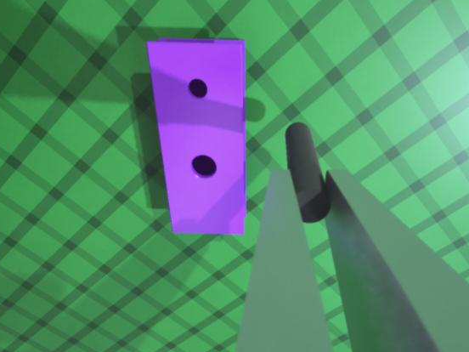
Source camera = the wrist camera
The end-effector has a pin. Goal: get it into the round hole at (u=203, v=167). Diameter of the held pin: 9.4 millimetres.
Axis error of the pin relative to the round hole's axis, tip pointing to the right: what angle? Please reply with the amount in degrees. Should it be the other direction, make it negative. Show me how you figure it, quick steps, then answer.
Tip at [297, 134]
50 mm back along its center line: [310, 205]
If it were straight, that would be at [314, 205]
The difference has a component of 3.8 px to the left
At about 4.21 px/mm, that's 3.8 / 4.21 = 0.9 mm
Its rear end leans asin(0.9 / 50) = 1° that way, so its tip points to the right
Answer: 1
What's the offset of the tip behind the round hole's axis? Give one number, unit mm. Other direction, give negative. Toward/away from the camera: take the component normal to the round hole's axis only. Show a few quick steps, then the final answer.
Tip at [297, 134], round hole at [203, 167]
Gap along the axis ≈ 1.3 mm
Pushed straight in, it lands at [297, 133]
Its miss has a component of 47.0 px toward the viewer
Scale that way ≈ 2.45 px/mm
Offset = 47.0 / 2.45 = 19.2 mm
Answer: -19.2
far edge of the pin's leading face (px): [295, 146]
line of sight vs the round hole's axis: 27°
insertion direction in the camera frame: [0.01, -0.48, 0.88]
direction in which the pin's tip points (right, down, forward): [0.03, -0.48, 0.88]
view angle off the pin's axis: 20°
